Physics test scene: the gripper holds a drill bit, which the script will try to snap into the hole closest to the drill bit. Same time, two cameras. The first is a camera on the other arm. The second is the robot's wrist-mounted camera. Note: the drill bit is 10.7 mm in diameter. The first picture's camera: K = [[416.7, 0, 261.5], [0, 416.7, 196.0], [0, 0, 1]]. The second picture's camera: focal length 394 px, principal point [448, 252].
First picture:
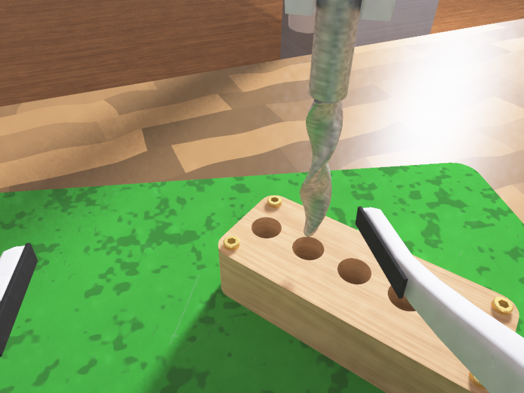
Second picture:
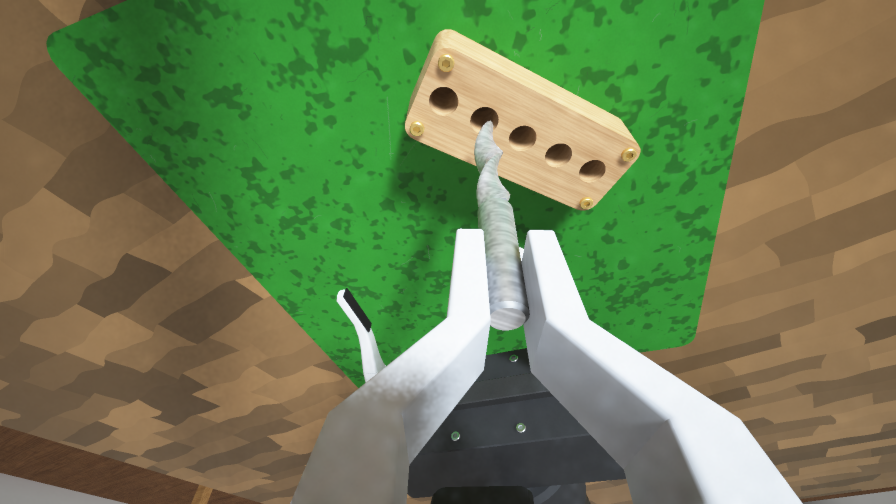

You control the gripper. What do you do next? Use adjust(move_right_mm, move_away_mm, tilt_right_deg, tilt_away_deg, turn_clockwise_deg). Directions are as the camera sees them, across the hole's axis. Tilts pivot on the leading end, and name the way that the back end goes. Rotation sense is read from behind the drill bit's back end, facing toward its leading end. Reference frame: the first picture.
adjust(-0.2, 0.0, 0, 0, 0)
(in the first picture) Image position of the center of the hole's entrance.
[308, 248]
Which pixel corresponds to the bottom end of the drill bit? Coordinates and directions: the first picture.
[311, 226]
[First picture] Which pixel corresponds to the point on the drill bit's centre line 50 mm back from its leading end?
[327, 98]
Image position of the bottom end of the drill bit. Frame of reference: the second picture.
[486, 133]
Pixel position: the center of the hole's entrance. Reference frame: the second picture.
[484, 120]
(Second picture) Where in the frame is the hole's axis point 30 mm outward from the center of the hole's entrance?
[488, 157]
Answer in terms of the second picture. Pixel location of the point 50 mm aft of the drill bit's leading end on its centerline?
[494, 208]
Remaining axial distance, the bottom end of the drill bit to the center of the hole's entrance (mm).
11.1 mm
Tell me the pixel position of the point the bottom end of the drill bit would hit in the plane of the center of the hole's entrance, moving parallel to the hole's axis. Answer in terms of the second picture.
[484, 120]
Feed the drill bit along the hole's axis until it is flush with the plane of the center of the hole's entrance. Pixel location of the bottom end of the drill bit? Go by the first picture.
[308, 248]
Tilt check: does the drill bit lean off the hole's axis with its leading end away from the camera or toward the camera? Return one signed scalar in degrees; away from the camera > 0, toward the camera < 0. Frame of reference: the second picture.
0
